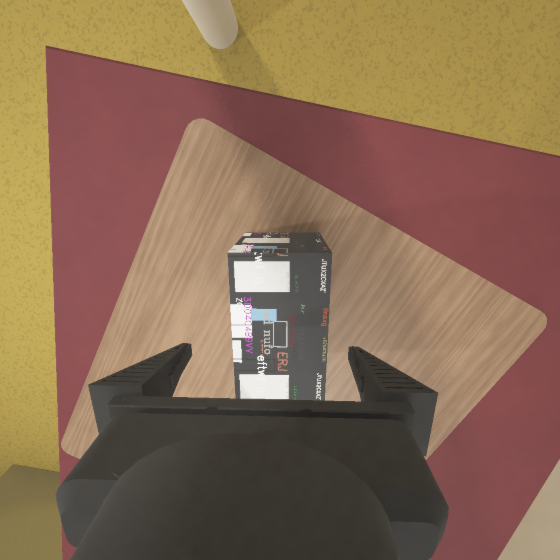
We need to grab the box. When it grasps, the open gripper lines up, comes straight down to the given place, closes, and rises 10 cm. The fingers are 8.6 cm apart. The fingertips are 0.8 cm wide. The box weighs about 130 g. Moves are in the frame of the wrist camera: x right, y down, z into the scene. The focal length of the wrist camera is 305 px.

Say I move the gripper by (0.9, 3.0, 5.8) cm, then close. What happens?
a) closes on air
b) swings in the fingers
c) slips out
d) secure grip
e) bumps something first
d

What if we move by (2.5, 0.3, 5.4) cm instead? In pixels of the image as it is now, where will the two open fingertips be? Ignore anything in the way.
(247, 337) and (365, 339)

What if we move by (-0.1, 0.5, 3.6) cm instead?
(205, 345) and (333, 347)

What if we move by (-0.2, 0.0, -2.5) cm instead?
(173, 361) and (355, 364)

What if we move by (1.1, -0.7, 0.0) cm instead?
(211, 336) and (367, 339)
